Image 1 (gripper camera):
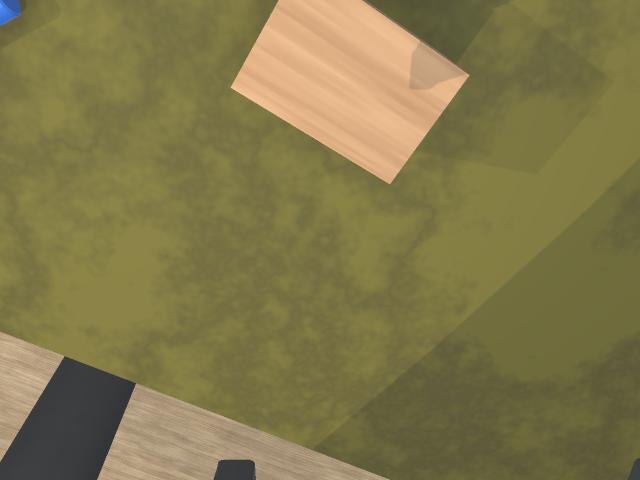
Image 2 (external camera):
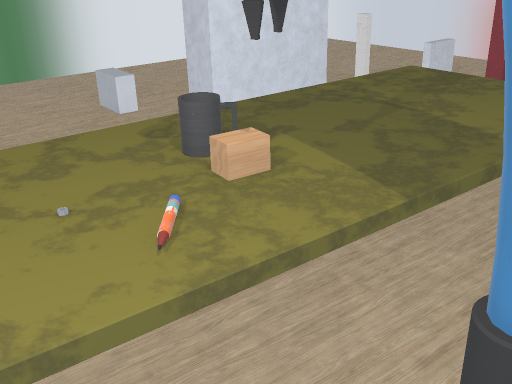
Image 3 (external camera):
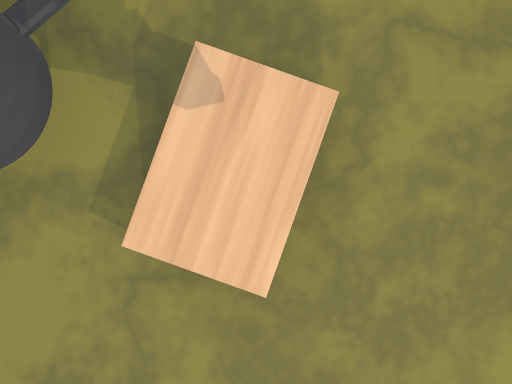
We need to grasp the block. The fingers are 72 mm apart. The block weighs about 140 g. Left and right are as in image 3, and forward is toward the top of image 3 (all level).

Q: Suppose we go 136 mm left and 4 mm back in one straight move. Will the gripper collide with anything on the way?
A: No
